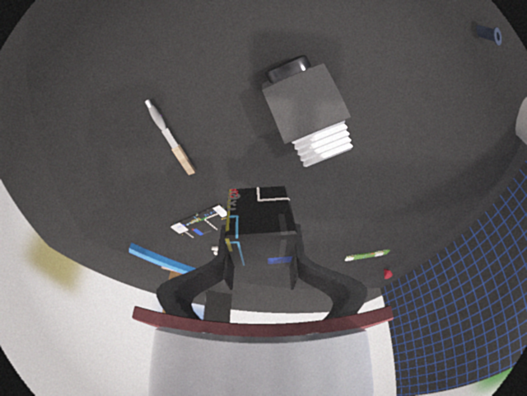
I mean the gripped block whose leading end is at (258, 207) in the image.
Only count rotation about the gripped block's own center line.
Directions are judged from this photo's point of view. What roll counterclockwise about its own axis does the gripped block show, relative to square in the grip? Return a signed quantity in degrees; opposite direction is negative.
4
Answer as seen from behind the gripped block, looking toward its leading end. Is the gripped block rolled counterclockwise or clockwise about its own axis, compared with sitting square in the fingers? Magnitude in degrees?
clockwise, 4°
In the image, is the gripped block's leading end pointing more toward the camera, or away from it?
toward
